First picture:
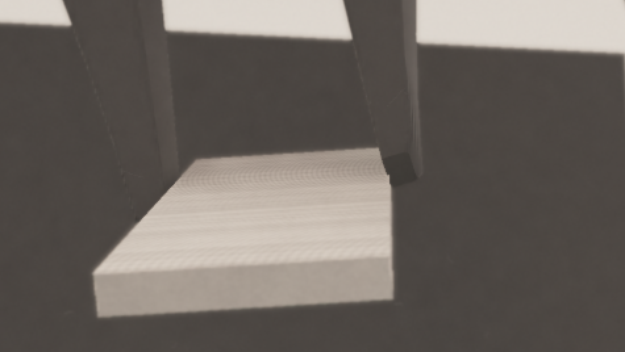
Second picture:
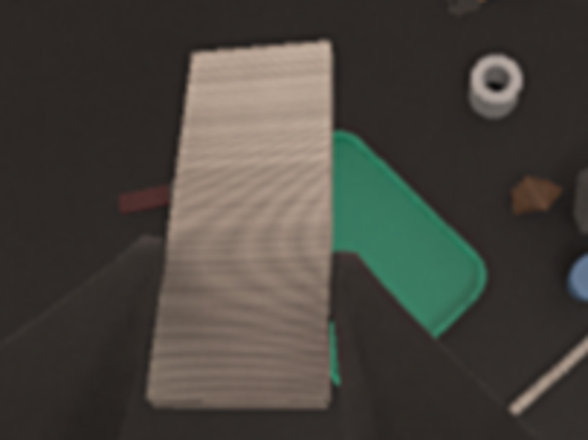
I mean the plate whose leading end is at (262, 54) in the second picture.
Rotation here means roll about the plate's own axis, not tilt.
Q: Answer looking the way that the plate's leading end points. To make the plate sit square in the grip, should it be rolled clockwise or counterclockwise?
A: clockwise
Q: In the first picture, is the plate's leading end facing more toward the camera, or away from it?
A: toward
